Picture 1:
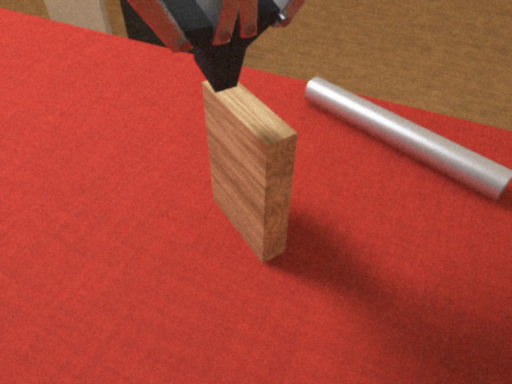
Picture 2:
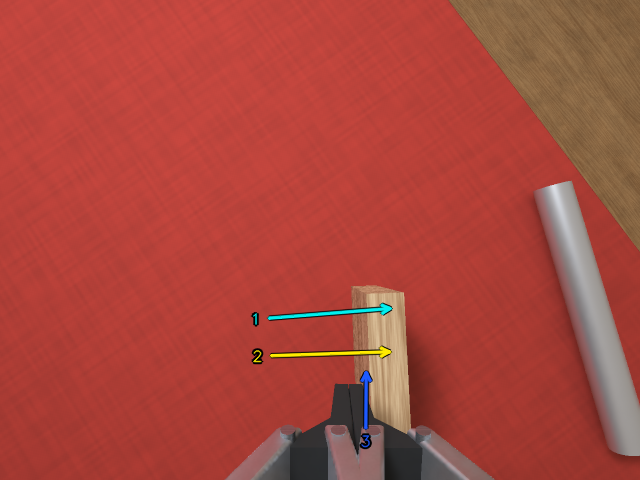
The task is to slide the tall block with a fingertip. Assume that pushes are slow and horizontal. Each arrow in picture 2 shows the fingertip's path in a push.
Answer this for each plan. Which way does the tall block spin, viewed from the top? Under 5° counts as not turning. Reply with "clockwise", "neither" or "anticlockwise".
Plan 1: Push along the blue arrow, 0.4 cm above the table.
neither
